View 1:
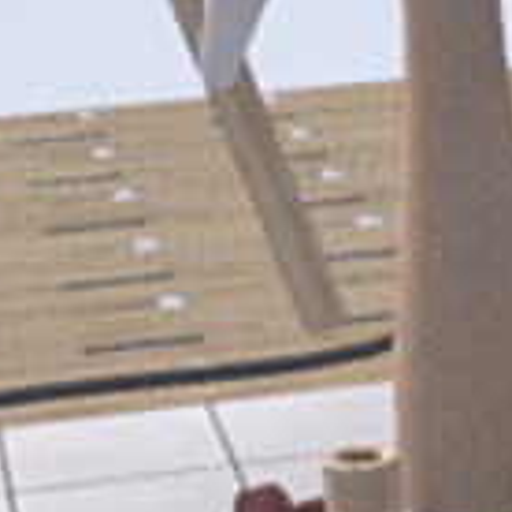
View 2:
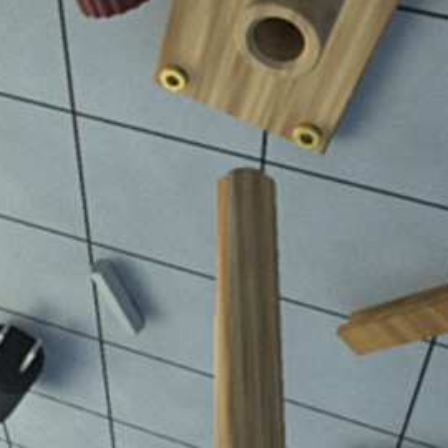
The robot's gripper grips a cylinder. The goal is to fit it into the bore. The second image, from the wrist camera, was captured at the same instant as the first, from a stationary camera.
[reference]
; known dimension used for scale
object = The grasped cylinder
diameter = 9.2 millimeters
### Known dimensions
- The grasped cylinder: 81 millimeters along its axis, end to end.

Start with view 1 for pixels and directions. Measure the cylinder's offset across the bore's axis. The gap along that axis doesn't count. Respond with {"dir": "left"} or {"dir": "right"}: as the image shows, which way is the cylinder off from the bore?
{"dir": "left"}
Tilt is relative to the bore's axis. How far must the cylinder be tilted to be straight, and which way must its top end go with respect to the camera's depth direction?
21.6 degrees, top end away from the camera
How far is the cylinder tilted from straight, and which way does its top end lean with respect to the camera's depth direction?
21.6 degrees, top end toward the camera
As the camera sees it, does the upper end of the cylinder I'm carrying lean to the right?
No
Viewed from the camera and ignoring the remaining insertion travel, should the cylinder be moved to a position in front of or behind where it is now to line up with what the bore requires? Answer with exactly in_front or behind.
behind
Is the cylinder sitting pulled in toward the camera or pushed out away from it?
Pulled in toward the camera, 4.2 mm.
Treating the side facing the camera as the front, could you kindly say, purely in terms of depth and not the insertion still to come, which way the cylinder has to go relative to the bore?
Toward the back
